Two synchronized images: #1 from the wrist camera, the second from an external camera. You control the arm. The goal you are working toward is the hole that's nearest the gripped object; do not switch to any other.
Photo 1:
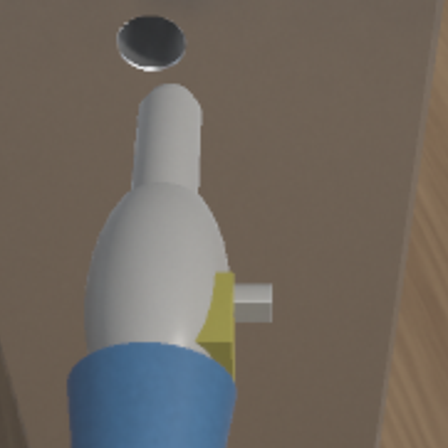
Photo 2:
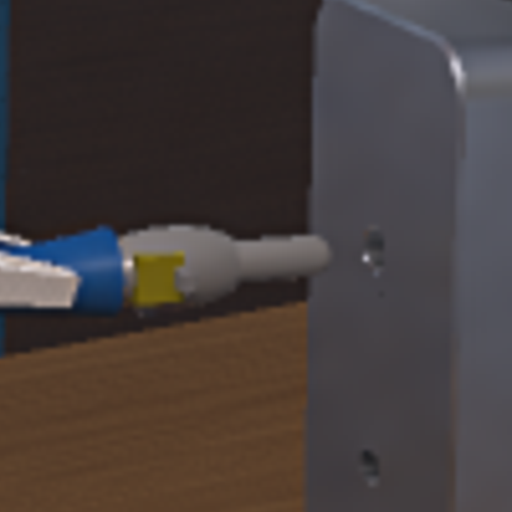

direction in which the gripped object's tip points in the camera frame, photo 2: [0.88, -0.02, 0.48]
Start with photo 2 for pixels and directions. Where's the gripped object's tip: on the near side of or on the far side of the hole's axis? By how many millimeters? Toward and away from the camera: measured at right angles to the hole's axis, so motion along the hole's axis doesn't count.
near side, 2.3 mm
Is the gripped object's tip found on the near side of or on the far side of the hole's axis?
near side
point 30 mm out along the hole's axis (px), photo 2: [164, 267]
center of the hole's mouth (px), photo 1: [151, 43]
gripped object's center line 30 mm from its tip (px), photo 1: [151, 386]
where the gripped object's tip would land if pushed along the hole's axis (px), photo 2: [381, 249]
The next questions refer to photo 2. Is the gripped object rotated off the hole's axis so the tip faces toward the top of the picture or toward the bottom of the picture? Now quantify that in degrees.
0 deg
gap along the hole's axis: 8.3 mm
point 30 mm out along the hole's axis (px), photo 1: [128, 298]
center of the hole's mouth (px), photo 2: [374, 248]
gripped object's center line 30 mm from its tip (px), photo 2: [111, 272]
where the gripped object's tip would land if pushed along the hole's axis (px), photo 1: [175, 39]
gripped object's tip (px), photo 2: [324, 254]
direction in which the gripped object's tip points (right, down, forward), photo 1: [0.05, -0.75, 0.66]
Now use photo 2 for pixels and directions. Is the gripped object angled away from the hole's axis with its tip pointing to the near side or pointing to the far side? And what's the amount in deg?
0 deg
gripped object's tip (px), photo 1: [170, 100]
